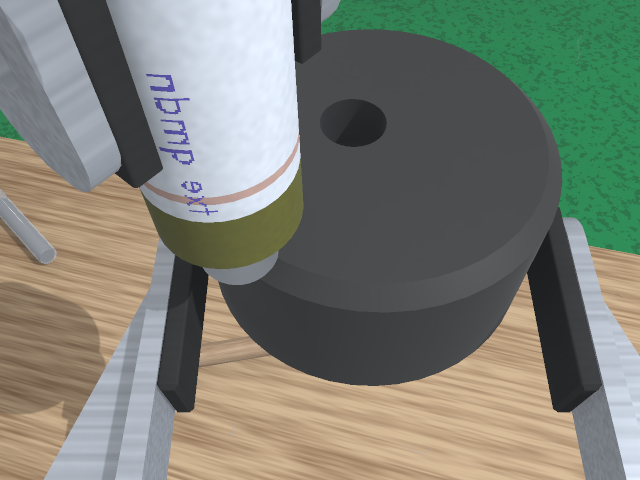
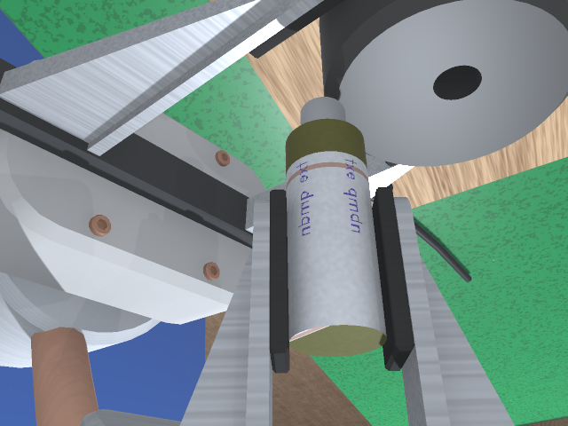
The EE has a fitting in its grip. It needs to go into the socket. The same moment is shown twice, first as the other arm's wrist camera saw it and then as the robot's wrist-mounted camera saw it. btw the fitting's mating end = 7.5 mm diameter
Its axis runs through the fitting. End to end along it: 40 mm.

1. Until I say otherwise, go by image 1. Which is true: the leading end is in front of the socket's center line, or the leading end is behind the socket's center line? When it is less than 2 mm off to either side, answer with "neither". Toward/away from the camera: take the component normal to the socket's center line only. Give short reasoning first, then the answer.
Image 1: leading end at x=239, y=252, socket at x=353, y=122
Image 2: leading end at x=322, y=111, socket at x=457, y=83
Let g be the gap along the axis, d the offset away from image 1's camera, and s the offset to the right in image 1
s ≈ -12.6 mm
In image 1 it looks -12.4 mm out along the axis: 0.72 g + 0.69 d + 0.09 s = -12.4
In image 2 it looks -2.0 mm out along the axis: 0.74 g - 0.25 d + 0.63 s = -2.0
Solving: g = 1.9 mm, d = -18.3 mm
Answer: In front

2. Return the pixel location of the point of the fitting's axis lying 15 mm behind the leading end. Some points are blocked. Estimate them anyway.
x=214, y=141

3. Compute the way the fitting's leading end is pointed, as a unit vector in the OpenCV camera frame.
[0.01, 0.56, 0.83]

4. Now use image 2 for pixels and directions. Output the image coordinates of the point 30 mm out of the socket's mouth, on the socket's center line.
x=497, y=245

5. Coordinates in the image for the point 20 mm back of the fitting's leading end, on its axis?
x=329, y=213

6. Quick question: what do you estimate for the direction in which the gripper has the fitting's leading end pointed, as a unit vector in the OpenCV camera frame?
[-0.02, -0.85, 0.52]

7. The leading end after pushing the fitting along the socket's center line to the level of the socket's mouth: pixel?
x=321, y=103

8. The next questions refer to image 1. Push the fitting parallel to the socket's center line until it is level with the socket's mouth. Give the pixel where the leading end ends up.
x=242, y=263

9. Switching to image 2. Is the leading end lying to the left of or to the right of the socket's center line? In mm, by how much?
Left, 22.2 mm

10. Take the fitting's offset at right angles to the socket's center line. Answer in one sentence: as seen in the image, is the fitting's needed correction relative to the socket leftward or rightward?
Its needed correction is rightward.
